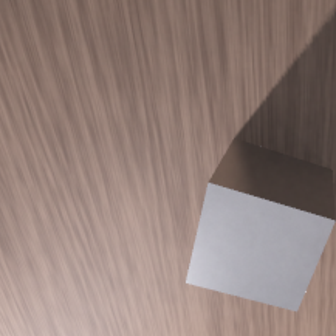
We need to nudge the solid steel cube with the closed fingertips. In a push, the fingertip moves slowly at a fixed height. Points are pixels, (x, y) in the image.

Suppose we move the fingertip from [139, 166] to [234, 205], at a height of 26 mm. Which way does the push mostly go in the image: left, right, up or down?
right

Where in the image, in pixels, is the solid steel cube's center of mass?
[264, 221]

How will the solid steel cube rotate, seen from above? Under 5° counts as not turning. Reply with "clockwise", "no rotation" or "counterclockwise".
no rotation
